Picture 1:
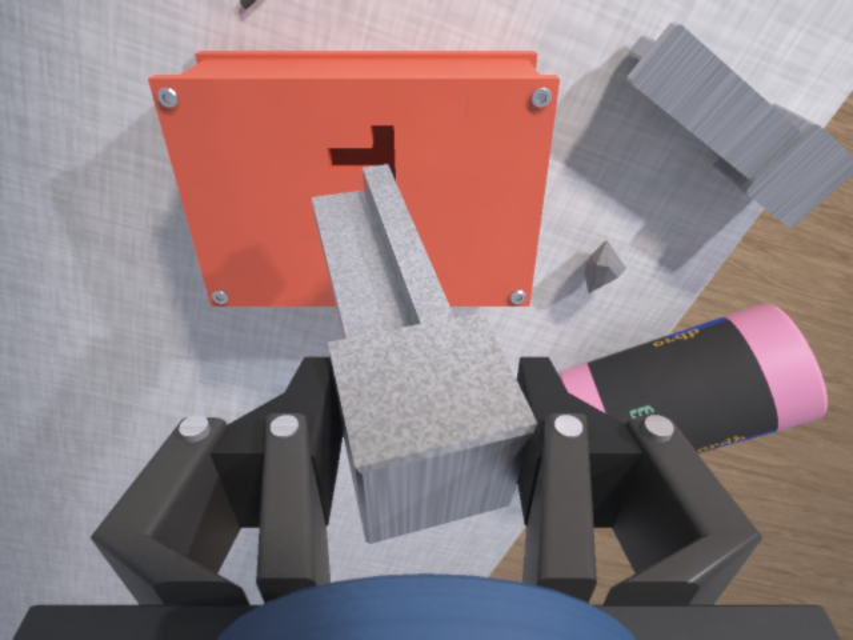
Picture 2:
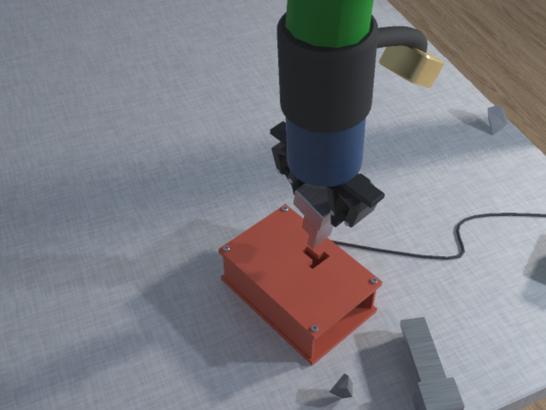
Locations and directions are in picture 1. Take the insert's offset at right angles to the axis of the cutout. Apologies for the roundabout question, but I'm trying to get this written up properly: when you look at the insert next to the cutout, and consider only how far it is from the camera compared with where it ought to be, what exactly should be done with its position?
Move it closer to the camera
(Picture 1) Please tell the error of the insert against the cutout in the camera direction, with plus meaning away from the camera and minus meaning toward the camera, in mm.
+1.2 mm
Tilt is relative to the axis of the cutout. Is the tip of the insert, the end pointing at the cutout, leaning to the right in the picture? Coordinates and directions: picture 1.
No
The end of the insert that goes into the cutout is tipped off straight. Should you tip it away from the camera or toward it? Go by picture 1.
away
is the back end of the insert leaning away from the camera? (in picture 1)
yes
